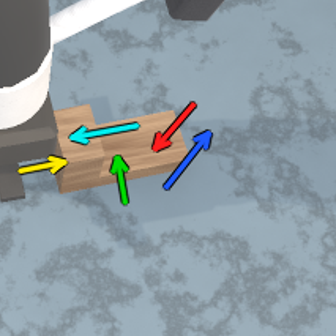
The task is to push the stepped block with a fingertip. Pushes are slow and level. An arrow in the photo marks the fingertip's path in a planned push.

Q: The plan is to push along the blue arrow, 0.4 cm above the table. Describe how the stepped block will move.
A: It slides, and turns counterclockwise by about 15° (seen from above).
